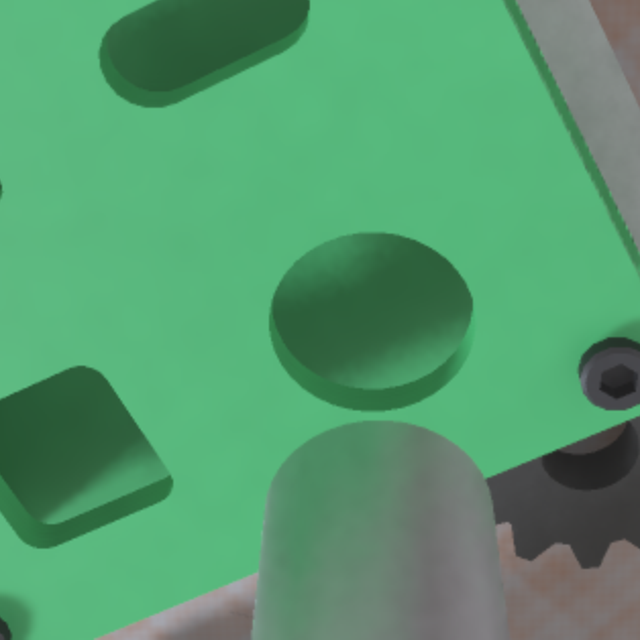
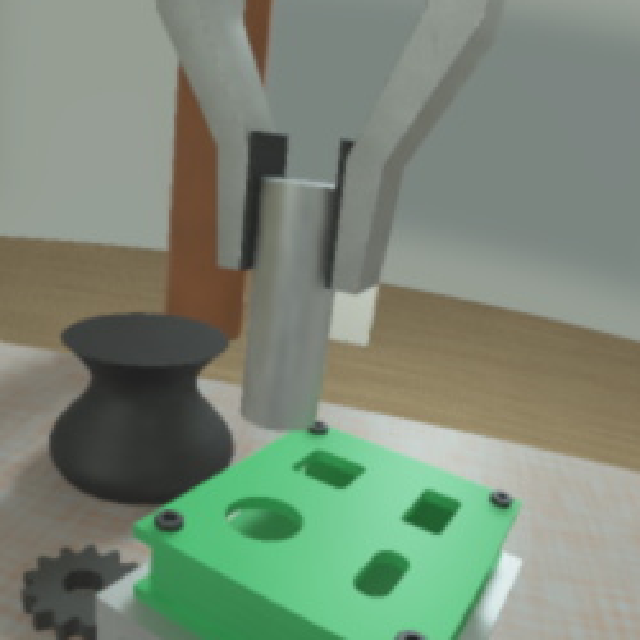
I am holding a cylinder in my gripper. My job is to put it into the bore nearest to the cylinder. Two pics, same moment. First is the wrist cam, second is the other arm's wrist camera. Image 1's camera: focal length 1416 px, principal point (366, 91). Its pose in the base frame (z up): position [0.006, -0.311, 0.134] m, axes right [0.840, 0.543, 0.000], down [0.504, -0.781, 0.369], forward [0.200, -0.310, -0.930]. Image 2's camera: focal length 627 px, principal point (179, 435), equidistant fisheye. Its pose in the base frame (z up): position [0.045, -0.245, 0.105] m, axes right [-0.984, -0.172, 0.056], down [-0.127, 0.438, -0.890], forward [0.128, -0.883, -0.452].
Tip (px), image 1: (378, 516)
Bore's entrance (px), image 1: (372, 324)
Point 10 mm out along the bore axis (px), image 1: (372, 388)
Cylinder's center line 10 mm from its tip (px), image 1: (380, 617)
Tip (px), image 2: (278, 414)
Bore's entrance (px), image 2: (264, 517)
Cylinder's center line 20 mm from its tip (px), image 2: (289, 321)
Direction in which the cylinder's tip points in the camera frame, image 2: [-0.05, 0.89, 0.45]
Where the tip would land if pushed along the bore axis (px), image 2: (263, 518)
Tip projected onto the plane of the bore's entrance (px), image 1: (376, 323)
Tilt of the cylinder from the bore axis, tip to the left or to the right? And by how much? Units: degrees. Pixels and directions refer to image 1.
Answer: 0°
